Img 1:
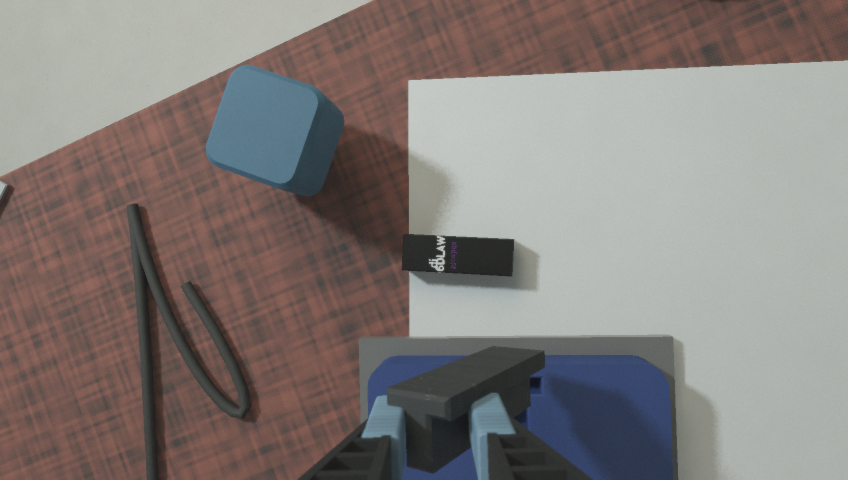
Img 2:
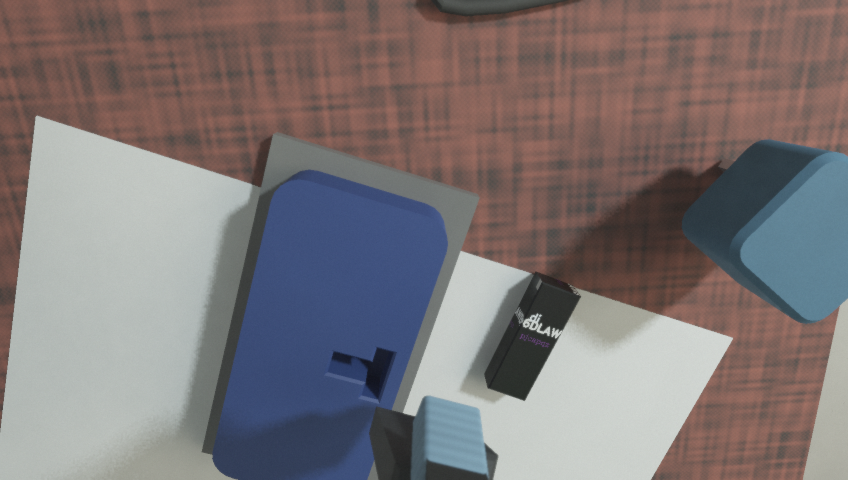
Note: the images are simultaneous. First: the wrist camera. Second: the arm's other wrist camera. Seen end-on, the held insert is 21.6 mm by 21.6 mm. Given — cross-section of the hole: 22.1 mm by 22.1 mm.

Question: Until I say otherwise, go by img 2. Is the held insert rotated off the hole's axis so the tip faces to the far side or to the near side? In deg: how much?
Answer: 27 degrees to the far side

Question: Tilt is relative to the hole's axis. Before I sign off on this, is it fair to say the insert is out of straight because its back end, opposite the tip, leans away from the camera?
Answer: No

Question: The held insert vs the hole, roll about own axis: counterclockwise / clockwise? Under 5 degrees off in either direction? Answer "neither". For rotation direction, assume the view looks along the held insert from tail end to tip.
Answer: neither

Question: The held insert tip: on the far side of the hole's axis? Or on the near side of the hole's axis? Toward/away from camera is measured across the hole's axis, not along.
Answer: Far side

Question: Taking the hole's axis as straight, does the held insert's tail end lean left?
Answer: No

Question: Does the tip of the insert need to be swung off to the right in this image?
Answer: Yes.
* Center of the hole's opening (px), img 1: (516, 404)
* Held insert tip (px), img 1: (520, 375)
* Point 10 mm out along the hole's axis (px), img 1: (517, 411)
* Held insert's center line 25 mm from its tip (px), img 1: (491, 391)
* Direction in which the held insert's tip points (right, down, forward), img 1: [0.56, -0.01, 0.83]
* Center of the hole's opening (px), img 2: (358, 370)
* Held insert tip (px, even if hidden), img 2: (402, 426)
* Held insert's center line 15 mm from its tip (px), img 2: (408, 436)
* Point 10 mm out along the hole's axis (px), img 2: (355, 385)
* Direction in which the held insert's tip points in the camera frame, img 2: [-0.15, 0.14, 0.98]
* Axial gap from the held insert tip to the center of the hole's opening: 25 mm
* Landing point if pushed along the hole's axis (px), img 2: (404, 384)
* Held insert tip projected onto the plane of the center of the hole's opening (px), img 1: (516, 361)
